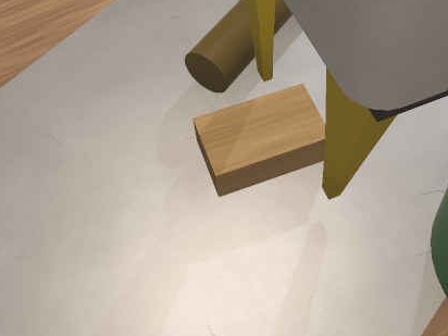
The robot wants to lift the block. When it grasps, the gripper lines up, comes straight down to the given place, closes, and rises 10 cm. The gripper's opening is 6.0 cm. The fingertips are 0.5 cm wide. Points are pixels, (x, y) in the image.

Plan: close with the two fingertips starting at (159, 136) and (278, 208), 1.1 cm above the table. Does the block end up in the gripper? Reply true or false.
false
